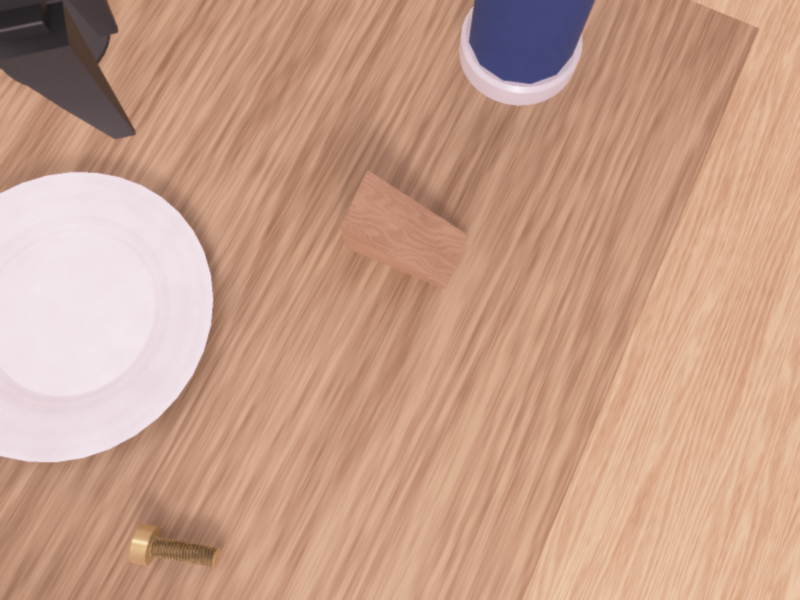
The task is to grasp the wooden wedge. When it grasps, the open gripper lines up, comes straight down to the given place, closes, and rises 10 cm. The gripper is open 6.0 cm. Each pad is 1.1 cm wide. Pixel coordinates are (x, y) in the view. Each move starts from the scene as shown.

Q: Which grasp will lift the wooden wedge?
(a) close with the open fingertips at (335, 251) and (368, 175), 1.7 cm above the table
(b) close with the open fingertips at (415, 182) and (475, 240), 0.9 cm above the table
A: (a)

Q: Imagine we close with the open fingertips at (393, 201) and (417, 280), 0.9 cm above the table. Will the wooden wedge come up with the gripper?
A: No.

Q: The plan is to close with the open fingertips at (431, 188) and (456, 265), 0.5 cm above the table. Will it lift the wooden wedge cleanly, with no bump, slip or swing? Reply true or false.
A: false

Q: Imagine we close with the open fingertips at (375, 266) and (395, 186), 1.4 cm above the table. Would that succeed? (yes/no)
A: yes

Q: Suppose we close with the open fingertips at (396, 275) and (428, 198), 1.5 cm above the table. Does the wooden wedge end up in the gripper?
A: Yes

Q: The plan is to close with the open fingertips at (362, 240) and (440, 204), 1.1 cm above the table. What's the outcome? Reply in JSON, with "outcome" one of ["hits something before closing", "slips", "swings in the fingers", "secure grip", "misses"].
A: {"outcome": "hits something before closing"}
